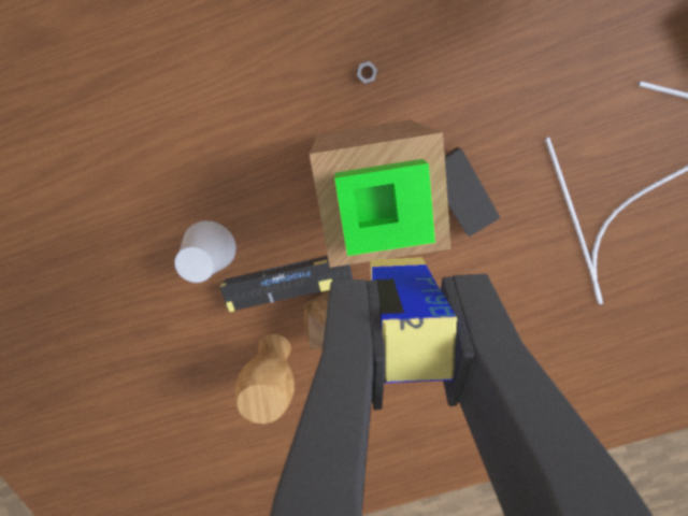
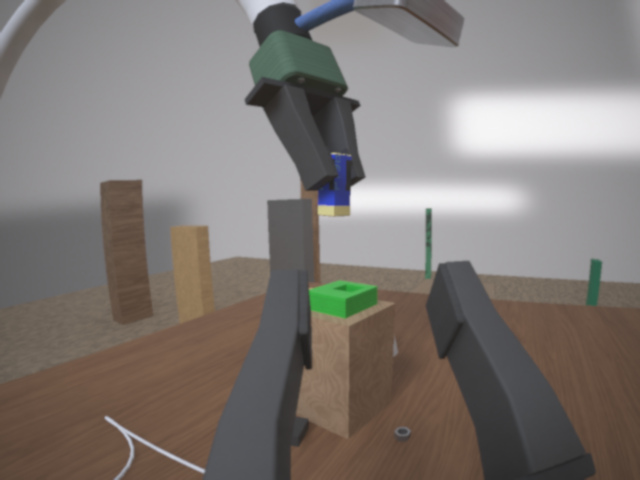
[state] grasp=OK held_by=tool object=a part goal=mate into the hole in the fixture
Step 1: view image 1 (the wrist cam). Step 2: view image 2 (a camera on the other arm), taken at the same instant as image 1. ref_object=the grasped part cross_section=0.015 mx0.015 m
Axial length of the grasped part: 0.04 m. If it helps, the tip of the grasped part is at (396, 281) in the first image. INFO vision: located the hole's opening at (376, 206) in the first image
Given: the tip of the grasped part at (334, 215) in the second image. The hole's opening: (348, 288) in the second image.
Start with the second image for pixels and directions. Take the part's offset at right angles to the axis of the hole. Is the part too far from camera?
Yes
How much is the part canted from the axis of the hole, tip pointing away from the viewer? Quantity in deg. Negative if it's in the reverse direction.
1.7
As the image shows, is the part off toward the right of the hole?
No
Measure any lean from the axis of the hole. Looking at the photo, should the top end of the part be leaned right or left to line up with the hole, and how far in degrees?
Left, 2.4°
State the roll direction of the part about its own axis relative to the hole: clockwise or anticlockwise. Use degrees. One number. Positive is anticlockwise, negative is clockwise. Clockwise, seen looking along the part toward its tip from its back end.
-6.4
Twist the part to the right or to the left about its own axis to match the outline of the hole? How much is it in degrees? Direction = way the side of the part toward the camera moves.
Right, 6.4°
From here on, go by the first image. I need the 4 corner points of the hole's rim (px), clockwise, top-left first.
(353, 189), (394, 182), (399, 222), (359, 228)
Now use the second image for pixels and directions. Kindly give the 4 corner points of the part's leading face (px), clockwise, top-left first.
(319, 215), (334, 214), (348, 216), (334, 216)
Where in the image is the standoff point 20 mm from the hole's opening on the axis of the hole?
(348, 257)
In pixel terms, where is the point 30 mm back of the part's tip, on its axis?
(334, 169)
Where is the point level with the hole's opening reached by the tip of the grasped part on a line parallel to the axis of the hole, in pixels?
(335, 285)
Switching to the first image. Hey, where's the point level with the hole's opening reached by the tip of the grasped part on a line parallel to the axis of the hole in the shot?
(380, 232)
